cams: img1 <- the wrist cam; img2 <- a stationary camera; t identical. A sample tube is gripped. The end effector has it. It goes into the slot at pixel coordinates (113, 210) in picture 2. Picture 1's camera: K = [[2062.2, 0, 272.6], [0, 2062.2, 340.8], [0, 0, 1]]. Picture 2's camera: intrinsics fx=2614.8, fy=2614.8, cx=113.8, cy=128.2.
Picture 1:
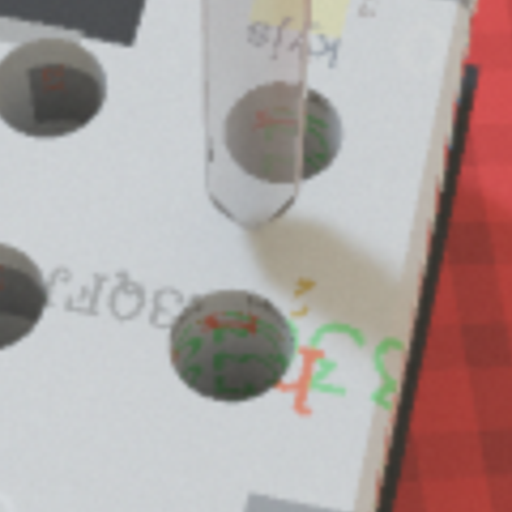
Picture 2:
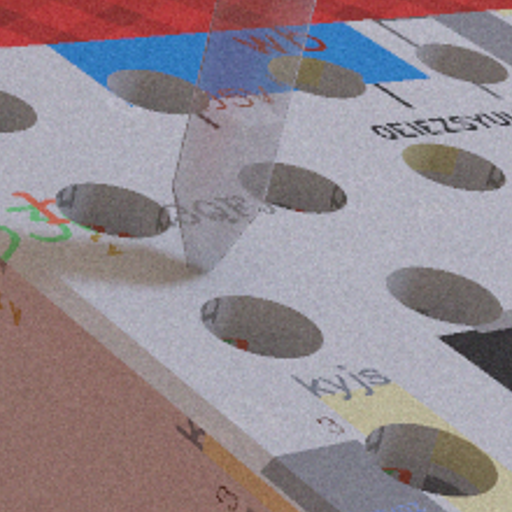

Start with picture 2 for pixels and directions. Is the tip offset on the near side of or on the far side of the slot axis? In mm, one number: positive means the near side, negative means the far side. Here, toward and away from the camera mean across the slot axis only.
8.5
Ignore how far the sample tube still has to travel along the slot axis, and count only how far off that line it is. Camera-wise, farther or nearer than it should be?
Nearer
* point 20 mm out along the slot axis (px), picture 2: [158, 15]
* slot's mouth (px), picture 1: [231, 345]
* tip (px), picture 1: [252, 223]
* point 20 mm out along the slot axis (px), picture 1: [231, 235]
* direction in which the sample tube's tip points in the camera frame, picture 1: [-0.02, 0.44, 0.90]
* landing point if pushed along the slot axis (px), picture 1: [252, 224]
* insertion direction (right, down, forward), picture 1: [-0.02, 0.44, 0.90]
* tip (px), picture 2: [199, 269]
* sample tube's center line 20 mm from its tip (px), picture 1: [254, 104]
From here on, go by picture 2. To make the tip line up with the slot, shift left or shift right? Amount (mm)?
9.0 mm left
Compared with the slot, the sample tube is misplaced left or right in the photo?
Right
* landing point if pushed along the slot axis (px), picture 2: [198, 270]
